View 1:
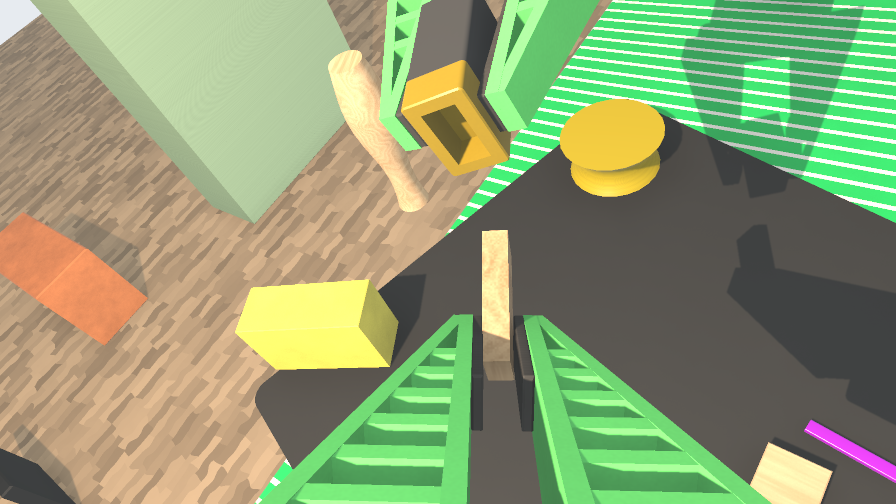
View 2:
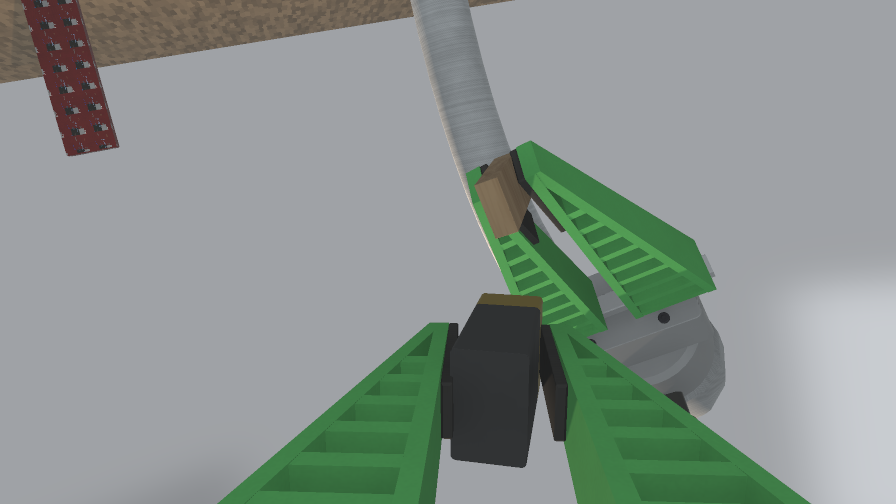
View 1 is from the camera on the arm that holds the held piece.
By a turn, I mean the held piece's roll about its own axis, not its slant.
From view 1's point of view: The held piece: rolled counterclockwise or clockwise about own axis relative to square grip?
Counterclockwise
